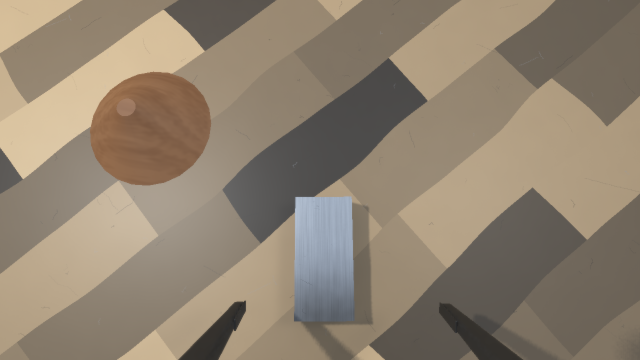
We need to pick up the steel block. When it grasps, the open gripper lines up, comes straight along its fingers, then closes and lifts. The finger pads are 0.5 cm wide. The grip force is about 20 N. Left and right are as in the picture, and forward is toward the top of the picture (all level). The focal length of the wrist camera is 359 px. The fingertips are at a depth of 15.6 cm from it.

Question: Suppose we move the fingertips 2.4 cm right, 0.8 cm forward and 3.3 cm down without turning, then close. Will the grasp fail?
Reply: Yes

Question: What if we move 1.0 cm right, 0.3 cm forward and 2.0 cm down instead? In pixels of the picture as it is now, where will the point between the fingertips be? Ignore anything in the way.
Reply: (360, 295)
